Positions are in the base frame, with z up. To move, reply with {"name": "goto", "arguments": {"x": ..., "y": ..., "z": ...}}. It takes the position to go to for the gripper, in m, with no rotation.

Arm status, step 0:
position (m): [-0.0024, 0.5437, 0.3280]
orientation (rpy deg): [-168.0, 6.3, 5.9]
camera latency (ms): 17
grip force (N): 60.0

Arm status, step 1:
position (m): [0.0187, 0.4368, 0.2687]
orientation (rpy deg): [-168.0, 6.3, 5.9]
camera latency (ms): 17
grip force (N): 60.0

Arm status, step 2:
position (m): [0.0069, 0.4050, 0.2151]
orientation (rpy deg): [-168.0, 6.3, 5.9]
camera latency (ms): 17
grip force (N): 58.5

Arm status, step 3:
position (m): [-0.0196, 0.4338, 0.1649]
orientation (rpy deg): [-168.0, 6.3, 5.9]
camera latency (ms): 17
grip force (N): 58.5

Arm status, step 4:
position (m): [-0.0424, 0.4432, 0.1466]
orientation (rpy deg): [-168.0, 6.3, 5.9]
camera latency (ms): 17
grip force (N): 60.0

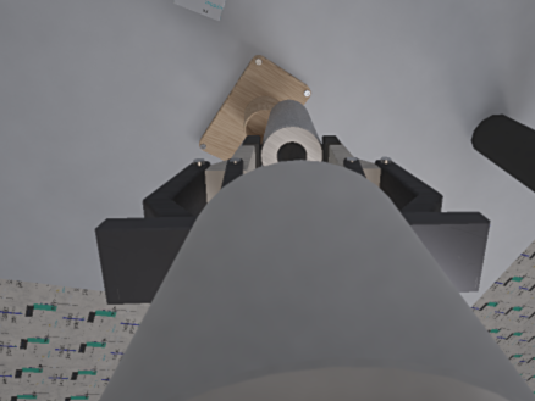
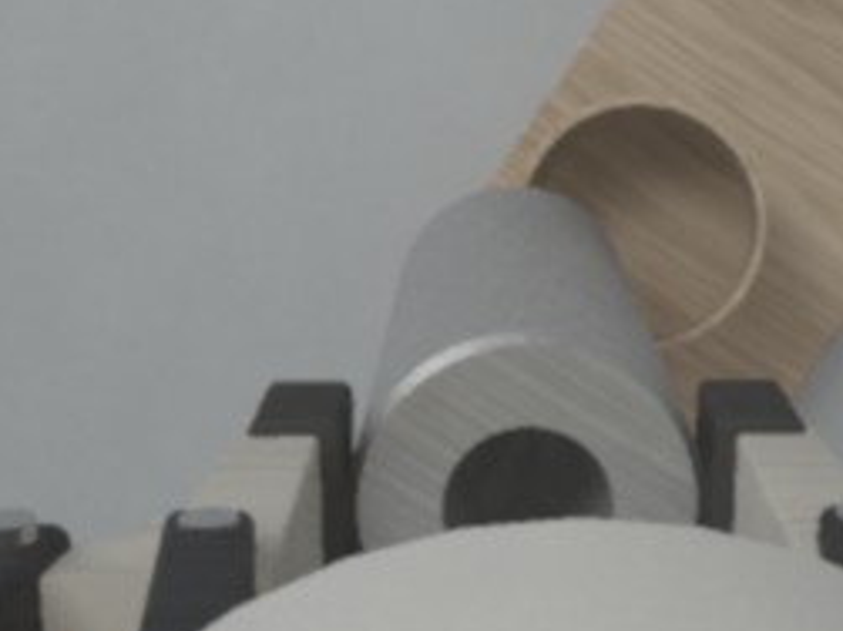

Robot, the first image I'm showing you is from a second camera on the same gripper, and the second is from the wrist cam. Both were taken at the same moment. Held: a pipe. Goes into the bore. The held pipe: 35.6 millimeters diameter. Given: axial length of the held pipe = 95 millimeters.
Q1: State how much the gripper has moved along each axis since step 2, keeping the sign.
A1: [-0.0493, 0.0382, -0.0685]

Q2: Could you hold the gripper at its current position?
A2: {"name": "goto", "arguments": {"x": -0.0424, "y": 0.4432, "z": 0.1466}}
